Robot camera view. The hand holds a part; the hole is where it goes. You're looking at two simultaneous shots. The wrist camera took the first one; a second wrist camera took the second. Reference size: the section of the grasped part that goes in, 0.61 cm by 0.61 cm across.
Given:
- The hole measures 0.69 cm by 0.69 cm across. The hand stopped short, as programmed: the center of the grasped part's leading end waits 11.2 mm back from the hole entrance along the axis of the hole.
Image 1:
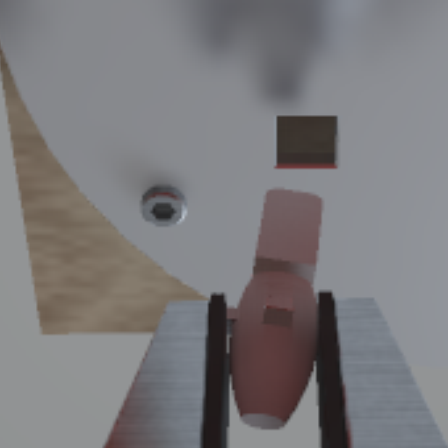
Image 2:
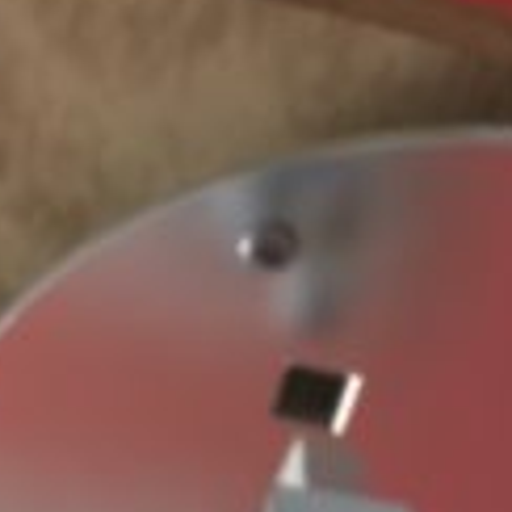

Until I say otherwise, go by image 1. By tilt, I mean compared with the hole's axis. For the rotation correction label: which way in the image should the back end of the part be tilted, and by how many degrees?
Right, 6.6°
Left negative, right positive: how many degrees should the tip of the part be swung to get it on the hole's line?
-6.6°
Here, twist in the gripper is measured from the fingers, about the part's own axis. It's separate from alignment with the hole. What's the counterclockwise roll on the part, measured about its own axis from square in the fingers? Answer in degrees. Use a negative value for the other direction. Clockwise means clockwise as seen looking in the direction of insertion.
-7.3
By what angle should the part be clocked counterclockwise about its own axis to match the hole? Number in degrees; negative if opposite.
+6.0
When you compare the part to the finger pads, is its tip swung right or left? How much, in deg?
Right, 6.6°
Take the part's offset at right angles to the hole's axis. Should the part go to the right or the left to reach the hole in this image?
The right
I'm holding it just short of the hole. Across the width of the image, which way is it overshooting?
To the left.
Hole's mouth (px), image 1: (306, 142)
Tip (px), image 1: (293, 204)
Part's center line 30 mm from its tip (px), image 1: (262, 420)
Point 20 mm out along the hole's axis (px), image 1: (314, 257)
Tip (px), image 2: (317, 454)
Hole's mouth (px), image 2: (312, 398)
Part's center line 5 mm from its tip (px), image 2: (320, 485)
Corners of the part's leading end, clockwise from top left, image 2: (305, 432), (344, 444), (328, 476), (290, 465)
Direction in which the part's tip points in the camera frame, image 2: [-0.05, -0.50, 0.87]
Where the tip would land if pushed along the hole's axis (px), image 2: (315, 383)
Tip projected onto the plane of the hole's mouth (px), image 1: (290, 144)
